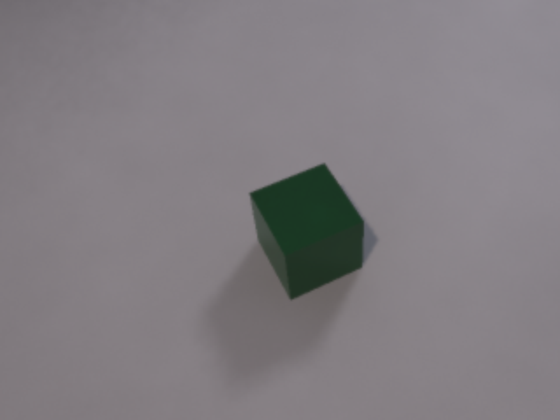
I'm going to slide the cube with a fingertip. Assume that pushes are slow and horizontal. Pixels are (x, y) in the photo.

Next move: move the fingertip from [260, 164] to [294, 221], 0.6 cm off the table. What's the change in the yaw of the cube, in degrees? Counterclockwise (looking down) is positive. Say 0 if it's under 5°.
0
